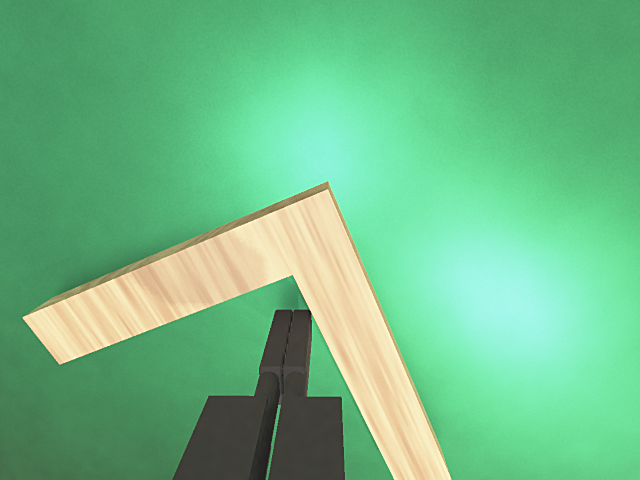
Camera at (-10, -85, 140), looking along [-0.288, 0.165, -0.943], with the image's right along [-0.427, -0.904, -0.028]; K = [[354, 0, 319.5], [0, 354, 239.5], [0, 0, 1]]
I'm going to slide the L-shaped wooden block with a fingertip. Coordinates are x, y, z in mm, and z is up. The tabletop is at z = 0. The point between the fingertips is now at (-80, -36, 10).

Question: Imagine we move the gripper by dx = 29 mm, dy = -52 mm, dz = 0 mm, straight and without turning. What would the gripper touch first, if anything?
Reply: The L-shaped wooden block

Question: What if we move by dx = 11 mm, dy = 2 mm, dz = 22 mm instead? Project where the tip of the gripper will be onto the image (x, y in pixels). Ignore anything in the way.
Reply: (268, 337)
